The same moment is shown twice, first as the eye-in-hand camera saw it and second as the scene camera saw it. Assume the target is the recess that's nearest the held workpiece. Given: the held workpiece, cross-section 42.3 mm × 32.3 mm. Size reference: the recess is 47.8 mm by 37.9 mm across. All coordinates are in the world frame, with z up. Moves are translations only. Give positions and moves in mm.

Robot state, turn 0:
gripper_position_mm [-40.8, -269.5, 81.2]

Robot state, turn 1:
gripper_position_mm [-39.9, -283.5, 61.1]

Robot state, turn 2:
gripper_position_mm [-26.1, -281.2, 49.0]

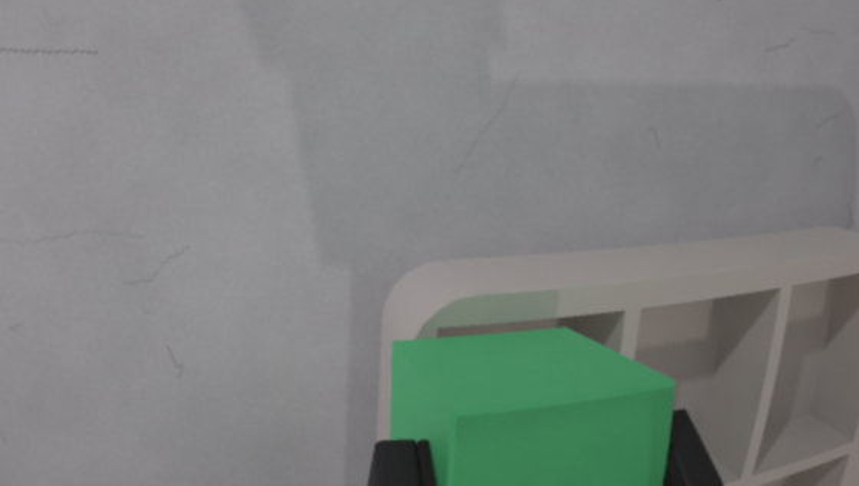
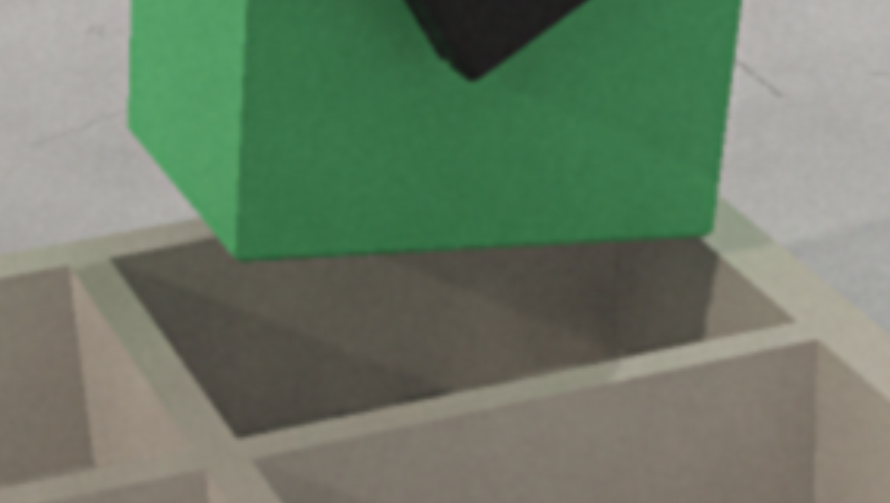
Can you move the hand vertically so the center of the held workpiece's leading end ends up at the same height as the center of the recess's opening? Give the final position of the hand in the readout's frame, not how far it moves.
[-26.1, -281.2, 44.3]

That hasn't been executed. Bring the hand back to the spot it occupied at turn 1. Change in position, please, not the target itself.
[-13.8, -2.3, 12.1]
